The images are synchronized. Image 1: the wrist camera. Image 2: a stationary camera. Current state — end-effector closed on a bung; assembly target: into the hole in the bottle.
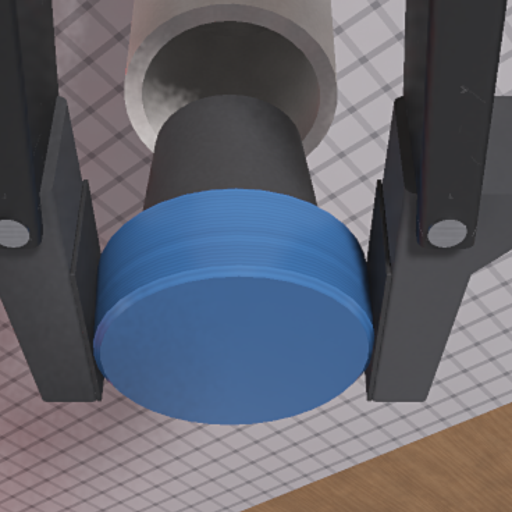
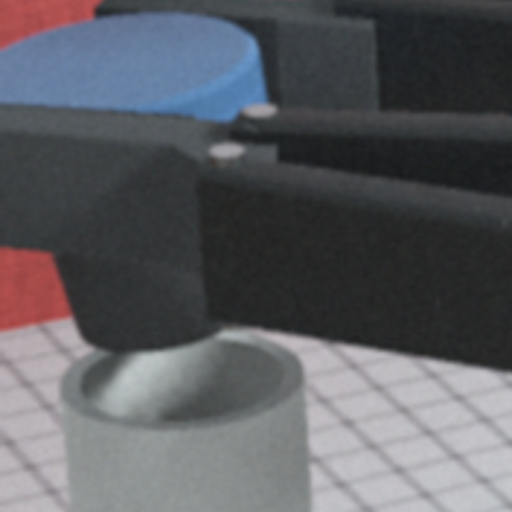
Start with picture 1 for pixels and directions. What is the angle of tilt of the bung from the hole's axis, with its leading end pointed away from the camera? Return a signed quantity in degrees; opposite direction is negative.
-5
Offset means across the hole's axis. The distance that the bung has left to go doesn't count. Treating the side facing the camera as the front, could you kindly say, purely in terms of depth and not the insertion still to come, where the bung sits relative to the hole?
Behind it
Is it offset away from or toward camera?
Away
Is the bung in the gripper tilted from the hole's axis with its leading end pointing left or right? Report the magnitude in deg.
left, 2°
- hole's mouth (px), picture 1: (231, 100)
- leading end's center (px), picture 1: (228, 151)
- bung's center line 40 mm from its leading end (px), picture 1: (234, 356)
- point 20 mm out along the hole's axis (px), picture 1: (229, 183)
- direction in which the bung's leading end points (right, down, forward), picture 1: [-0.03, -0.87, 0.50]
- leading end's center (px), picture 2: (160, 317)
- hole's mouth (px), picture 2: (182, 378)
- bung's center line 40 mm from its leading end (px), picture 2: (113, 64)
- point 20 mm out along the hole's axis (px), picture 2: (173, 254)
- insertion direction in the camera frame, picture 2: [-0.04, 0.91, 0.42]
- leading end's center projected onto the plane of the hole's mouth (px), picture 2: (165, 376)
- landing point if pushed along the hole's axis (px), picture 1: (229, 114)
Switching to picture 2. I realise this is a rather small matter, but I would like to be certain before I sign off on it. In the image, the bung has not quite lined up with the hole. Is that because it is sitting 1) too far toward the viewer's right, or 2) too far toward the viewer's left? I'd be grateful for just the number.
2
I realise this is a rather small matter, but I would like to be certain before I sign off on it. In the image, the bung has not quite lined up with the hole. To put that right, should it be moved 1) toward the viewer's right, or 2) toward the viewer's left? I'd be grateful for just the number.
1
